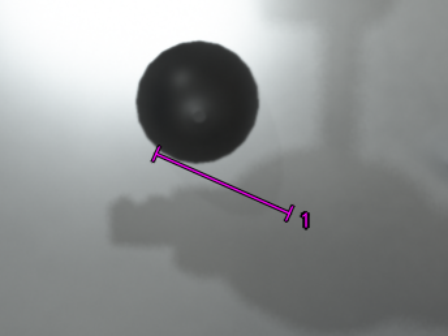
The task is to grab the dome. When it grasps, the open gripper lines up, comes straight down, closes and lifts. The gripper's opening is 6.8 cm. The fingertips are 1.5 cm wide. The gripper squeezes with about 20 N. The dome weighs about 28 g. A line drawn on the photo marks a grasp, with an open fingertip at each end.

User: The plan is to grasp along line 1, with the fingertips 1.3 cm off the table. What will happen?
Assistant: A finger hits the dome on the way in.
